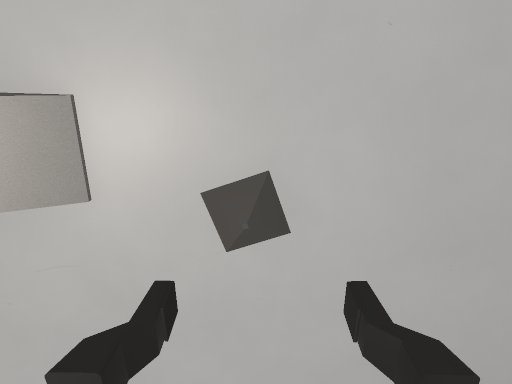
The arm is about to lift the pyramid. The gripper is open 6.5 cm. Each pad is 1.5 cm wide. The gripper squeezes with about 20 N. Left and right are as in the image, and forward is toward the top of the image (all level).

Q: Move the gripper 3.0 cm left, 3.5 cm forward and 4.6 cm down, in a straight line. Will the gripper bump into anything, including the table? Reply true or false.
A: false

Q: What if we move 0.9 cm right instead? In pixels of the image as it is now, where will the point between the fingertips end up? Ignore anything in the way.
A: (282, 296)

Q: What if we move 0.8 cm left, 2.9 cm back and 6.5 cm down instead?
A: (247, 264)

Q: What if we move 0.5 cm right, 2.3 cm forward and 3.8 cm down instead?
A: (271, 202)
